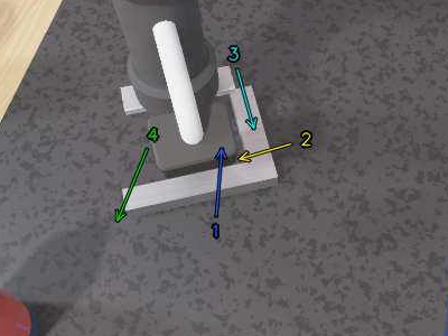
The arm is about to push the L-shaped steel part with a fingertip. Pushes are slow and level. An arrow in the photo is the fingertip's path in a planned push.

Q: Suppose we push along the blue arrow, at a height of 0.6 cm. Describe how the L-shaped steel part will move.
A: It slides along with almost no turn.
